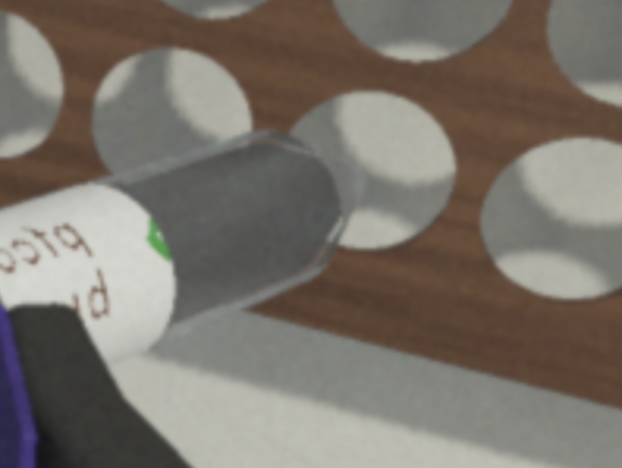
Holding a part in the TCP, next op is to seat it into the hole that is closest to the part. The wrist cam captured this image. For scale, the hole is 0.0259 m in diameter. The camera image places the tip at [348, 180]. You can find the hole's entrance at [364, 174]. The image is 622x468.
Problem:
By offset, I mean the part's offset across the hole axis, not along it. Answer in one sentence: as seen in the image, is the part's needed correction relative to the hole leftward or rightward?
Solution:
Its needed correction is rightward.
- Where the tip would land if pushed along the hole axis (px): [354, 161]
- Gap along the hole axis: 9.6 mm
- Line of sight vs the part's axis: 33°
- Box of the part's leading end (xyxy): [331, 161, 365, 199]
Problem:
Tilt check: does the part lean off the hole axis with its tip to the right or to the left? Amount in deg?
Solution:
Right, 26°
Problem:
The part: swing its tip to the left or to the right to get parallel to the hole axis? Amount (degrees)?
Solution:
Left, 26°
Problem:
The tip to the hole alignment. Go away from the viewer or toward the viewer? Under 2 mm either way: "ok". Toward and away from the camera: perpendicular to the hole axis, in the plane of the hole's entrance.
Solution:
ok
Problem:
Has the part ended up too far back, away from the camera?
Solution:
No
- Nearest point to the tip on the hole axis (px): [358, 194]
